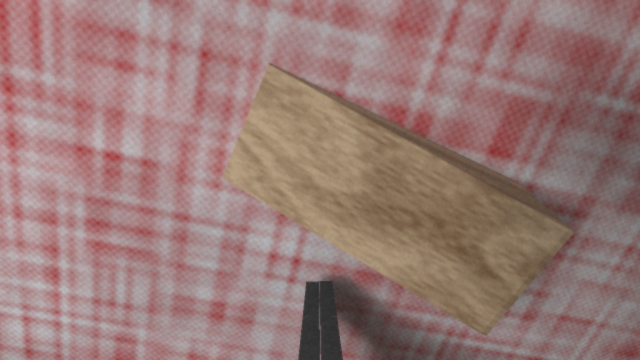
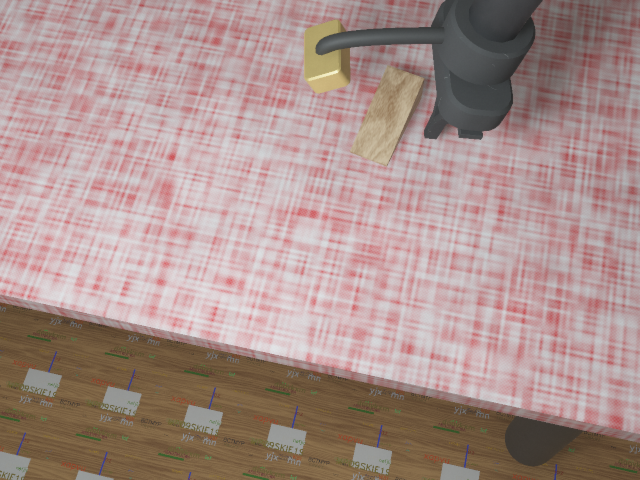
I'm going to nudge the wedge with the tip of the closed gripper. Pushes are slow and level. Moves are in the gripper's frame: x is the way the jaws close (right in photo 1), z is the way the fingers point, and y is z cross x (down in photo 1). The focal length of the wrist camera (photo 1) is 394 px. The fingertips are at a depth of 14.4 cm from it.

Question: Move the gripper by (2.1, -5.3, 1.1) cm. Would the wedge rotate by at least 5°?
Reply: Yes
